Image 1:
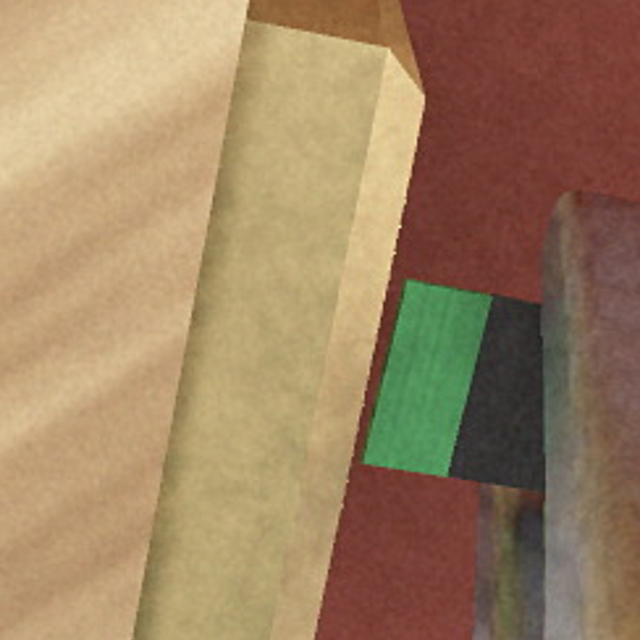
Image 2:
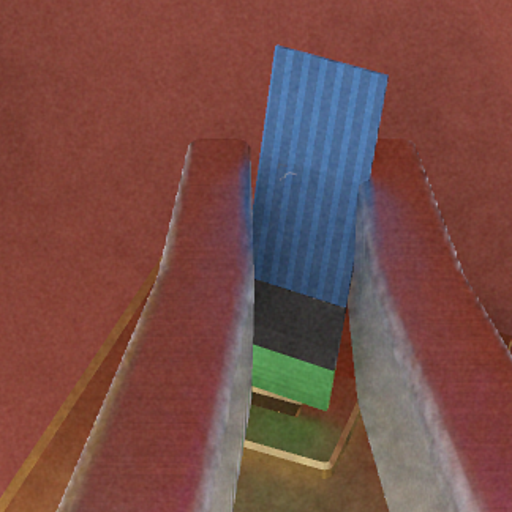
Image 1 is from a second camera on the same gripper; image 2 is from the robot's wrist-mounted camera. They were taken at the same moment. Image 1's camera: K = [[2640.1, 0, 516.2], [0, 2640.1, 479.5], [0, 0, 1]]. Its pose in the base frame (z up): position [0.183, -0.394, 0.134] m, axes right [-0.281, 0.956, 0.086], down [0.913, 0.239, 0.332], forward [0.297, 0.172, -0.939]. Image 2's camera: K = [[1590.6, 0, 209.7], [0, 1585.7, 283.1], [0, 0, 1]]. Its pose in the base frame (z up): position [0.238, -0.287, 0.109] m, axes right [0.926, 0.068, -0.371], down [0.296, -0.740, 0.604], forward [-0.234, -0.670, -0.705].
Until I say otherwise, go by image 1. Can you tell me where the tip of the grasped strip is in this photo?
[383, 371]

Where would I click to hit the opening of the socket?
[373, 304]

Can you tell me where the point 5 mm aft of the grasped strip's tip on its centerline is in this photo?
[488, 389]

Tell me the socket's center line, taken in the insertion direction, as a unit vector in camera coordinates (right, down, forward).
[-0.97, -0.17, -0.15]

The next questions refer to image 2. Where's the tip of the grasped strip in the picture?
[278, 392]

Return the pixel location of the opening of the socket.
[243, 393]

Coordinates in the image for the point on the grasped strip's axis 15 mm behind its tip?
[303, 235]

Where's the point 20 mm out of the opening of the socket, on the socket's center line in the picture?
[247, 202]

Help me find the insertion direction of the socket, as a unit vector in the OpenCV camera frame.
[0.00, 0.76, 0.65]

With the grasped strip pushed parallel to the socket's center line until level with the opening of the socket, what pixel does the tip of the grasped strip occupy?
[277, 402]

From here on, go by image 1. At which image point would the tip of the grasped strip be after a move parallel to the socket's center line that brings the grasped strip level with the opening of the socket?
[360, 367]

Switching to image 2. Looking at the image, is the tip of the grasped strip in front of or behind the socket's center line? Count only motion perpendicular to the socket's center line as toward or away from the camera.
in front

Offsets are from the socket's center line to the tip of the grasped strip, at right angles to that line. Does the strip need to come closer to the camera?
No.

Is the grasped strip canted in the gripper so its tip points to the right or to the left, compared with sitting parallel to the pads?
left

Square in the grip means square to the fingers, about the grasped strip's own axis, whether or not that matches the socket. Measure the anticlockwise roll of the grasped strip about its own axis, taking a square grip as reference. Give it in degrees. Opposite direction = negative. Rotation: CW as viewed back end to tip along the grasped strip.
-24

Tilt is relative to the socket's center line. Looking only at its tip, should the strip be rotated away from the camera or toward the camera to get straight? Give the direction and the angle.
Away from the camera, 9°

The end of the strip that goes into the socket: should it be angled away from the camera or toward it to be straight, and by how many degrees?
Away from the camera, 9°

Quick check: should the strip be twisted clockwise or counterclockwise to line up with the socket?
counterclockwise

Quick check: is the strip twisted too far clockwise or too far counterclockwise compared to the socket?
clockwise

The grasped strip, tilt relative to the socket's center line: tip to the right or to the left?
left

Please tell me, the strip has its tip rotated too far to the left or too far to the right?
Too far to the left.
